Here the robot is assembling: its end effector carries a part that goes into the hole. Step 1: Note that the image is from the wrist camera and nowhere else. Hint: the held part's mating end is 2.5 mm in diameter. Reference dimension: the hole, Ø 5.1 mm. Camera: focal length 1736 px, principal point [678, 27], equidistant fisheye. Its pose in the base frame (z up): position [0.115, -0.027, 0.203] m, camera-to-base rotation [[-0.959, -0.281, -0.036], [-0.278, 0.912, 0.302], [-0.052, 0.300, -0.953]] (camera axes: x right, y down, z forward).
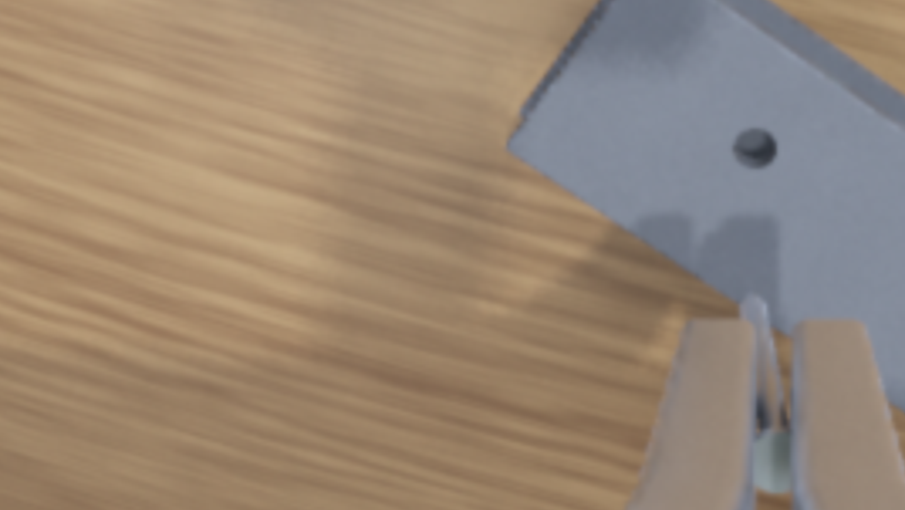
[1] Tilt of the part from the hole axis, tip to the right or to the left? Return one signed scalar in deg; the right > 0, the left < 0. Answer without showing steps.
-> -4
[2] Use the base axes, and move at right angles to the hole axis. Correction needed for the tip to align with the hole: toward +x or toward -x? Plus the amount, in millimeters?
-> 0 mm
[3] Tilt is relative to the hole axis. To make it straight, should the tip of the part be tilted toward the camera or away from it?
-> The tip should be tilted 4° toward the camera.
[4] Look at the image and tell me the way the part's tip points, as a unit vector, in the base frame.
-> [0.06, 0.08, -0.99]
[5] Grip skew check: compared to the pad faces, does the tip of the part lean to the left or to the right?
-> Left
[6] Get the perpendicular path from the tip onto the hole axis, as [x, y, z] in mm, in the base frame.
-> [0.1, -0.2, 0.0]
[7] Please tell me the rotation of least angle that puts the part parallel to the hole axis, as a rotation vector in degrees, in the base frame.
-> [-5, 3, 0]
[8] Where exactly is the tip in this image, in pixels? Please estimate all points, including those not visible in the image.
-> [750, 293]
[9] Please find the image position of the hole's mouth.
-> [755, 148]
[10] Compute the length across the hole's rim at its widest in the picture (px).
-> 44 px
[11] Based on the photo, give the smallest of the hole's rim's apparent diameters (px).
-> 41 px
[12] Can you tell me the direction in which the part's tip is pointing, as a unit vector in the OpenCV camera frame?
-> [-0.03, -0.24, 0.97]
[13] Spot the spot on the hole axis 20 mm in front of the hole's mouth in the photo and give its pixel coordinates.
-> [753, 218]
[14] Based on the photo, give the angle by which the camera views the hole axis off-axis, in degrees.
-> 21°
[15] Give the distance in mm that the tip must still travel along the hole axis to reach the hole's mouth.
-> 38 mm
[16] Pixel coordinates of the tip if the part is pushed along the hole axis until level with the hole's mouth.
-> [755, 150]
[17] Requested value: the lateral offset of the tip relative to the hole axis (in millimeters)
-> 0 mm
